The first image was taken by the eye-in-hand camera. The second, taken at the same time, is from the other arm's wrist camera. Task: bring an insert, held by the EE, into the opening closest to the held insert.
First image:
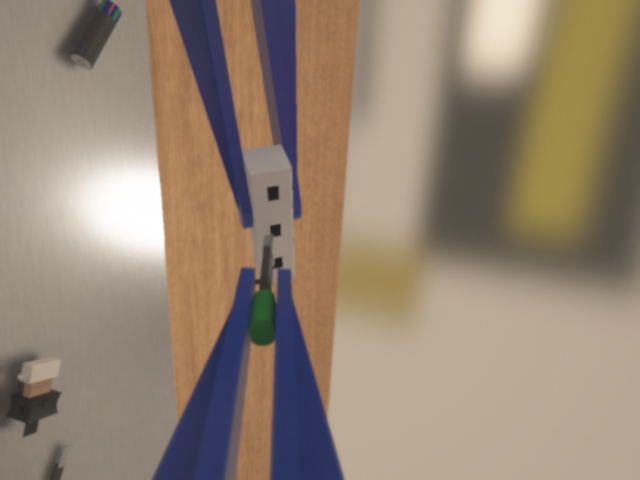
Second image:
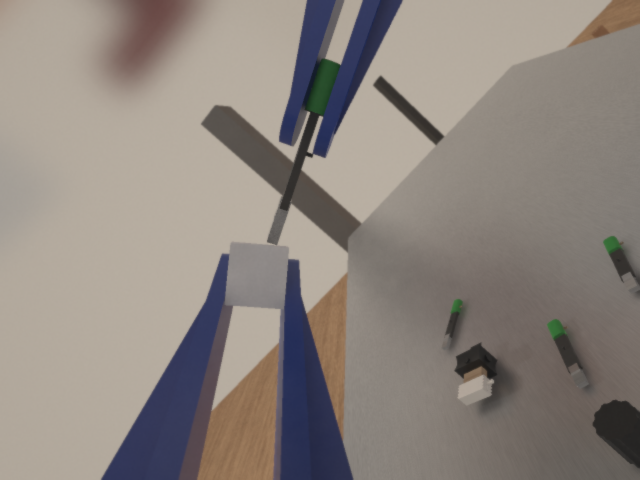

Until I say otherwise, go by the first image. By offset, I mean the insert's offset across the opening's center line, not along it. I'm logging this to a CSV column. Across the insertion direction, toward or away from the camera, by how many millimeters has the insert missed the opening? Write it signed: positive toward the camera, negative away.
-1.6
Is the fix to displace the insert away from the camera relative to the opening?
No
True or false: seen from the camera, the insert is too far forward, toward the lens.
False
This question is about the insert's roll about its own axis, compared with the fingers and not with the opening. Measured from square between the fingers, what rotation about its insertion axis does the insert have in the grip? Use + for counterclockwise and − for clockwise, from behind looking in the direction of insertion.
9°
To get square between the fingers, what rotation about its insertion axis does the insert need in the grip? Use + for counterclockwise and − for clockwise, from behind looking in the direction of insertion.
-9°
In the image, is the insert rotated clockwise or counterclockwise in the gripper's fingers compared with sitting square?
counterclockwise
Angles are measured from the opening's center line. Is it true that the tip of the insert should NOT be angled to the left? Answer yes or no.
no
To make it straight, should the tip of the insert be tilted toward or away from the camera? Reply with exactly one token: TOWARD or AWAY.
TOWARD
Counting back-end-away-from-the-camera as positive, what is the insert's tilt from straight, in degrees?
-20 degrees
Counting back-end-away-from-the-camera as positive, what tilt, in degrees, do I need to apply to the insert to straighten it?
20 degrees
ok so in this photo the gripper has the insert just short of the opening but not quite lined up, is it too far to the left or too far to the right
too far to the left
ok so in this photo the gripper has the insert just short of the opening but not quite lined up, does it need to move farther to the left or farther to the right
farther to the right
